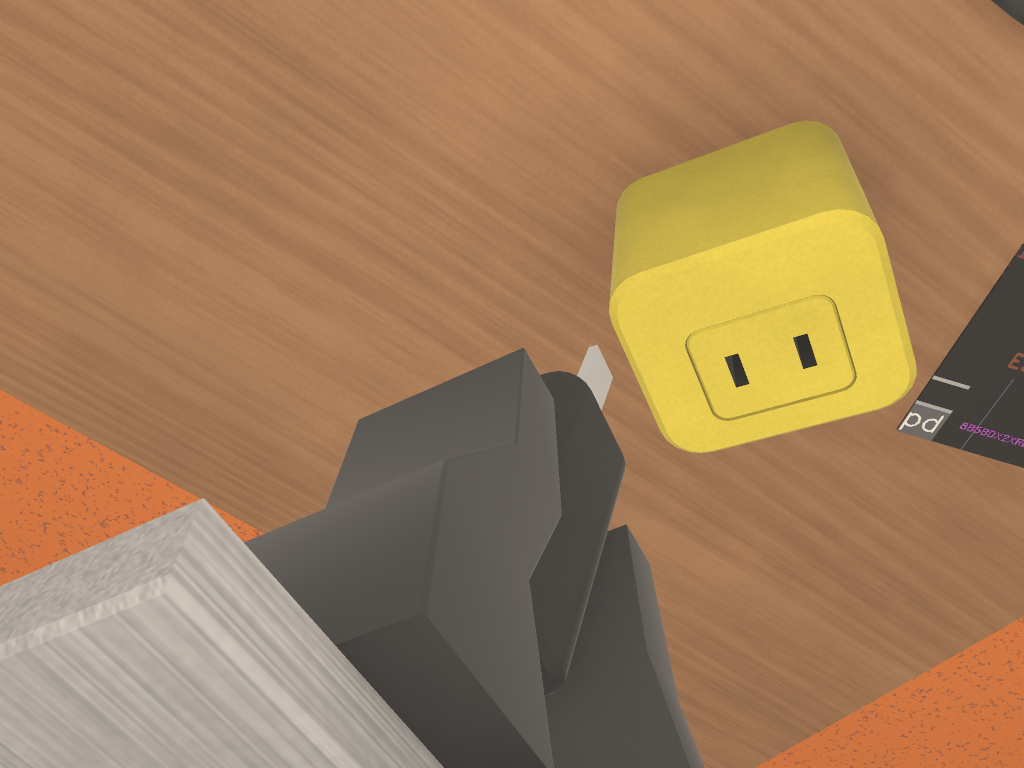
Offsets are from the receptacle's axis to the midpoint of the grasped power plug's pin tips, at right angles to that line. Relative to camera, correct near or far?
Far
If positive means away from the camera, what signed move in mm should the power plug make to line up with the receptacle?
+15.6 mm
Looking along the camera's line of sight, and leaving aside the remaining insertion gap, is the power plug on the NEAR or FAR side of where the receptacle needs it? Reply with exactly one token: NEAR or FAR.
NEAR
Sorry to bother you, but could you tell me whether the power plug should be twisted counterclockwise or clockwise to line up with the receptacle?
Clockwise
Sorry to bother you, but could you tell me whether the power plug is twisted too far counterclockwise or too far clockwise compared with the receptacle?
Counterclockwise
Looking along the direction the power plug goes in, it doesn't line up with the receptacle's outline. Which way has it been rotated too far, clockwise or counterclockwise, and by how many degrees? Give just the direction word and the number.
counterclockwise 2
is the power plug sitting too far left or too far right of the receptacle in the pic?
too far left
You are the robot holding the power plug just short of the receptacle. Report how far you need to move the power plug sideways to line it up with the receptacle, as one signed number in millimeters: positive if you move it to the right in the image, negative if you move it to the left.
+34.9 mm
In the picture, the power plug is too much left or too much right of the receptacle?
Too much left
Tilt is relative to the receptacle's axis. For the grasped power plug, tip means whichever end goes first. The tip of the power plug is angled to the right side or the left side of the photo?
It is angled to the right side.
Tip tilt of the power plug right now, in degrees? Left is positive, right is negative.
-8°
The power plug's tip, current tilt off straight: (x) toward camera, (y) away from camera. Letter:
y
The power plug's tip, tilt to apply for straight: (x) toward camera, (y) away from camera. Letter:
x
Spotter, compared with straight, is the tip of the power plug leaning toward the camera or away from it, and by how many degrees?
Away from the camera, 4°
